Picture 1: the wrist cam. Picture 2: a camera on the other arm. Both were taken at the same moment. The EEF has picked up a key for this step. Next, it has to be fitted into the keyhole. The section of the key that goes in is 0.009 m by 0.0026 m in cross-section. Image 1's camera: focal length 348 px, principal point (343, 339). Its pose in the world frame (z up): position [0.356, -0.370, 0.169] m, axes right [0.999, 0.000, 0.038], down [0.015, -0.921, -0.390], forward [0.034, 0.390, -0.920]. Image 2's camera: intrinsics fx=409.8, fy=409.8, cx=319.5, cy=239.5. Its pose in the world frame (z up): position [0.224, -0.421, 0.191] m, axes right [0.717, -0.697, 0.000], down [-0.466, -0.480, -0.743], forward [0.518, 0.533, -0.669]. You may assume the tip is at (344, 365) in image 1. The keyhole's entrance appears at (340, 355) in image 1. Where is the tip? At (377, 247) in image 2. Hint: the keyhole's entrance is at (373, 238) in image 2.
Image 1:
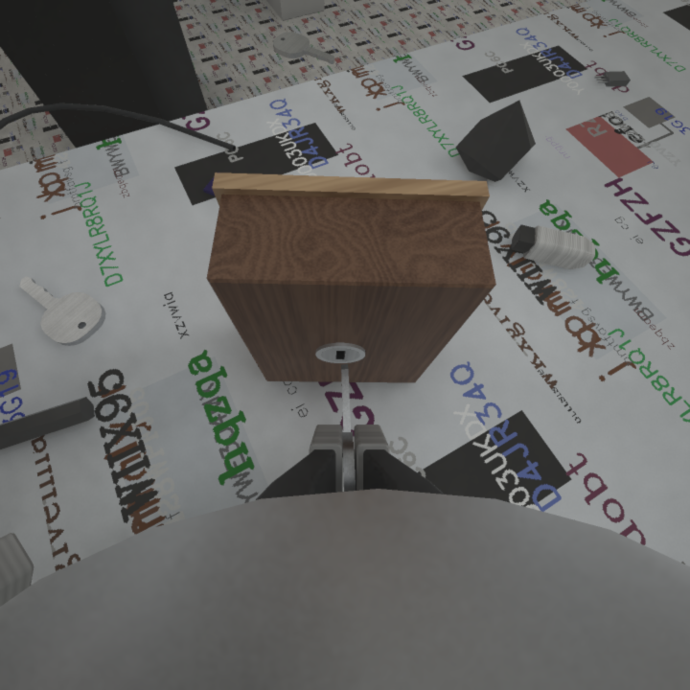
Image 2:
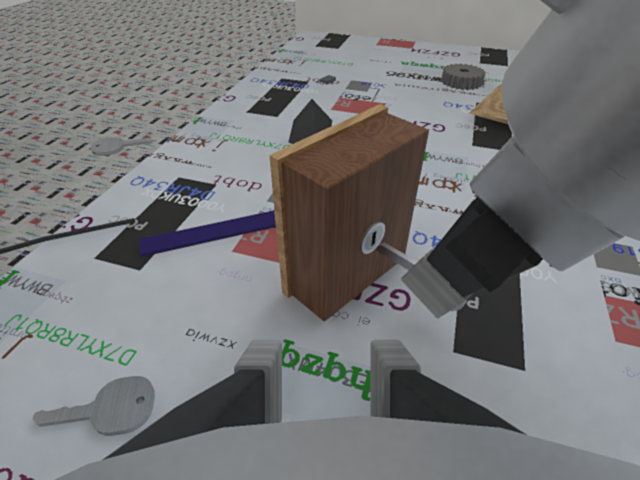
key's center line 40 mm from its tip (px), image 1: (348, 473)
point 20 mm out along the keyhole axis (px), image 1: (340, 407)
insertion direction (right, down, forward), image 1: [0.00, -0.92, 0.39]
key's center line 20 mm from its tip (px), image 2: (408, 265)
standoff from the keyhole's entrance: 0.002 m
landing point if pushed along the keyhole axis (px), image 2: (374, 245)
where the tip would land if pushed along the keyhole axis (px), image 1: (344, 360)
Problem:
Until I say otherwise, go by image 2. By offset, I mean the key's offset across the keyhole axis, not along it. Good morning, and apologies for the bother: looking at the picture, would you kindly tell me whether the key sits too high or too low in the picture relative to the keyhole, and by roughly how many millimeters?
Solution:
Too low, by 3 mm
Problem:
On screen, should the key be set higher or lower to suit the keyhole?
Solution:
higher
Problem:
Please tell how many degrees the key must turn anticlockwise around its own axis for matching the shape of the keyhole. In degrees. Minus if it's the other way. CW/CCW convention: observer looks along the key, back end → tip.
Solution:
-2.2
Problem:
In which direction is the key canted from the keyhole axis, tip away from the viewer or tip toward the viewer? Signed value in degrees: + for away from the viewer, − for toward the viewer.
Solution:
-1.4
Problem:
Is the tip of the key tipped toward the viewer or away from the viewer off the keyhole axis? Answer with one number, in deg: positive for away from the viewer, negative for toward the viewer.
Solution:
-1.4
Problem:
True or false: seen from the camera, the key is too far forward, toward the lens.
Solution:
False
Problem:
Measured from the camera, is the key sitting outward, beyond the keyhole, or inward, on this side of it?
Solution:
Outward
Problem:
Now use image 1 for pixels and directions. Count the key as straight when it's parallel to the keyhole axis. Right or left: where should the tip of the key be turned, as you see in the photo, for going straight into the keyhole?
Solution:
right
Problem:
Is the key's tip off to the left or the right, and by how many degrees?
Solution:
The left, 2.0°
